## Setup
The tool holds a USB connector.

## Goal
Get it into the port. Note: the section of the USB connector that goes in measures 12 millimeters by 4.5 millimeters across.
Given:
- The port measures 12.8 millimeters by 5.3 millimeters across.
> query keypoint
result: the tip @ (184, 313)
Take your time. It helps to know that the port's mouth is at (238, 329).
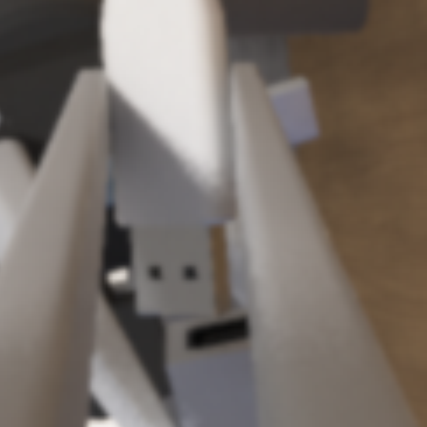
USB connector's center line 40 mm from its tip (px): (161, 8)
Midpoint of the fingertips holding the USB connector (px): (169, 99)
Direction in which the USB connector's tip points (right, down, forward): [0.08, 1.00, -0.02]
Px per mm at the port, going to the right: 7.6
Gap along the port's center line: 4.7 mm
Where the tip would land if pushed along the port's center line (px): (192, 345)
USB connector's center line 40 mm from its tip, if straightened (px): (109, 24)
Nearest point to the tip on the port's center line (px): (230, 297)

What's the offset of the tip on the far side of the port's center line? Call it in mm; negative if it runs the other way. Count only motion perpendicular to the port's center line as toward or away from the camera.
-1.2

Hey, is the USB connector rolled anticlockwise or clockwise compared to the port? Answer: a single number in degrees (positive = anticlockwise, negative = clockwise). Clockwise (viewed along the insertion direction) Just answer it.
-27

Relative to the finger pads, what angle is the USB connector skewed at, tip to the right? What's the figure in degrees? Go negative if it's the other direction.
2

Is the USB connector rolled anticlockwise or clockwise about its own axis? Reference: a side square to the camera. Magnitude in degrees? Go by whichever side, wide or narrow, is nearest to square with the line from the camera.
Clockwise, 30°

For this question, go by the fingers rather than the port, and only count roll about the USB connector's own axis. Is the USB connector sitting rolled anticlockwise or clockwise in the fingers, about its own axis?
Clockwise

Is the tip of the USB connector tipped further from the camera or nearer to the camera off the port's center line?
Nearer

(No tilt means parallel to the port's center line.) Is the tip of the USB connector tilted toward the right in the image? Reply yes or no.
no
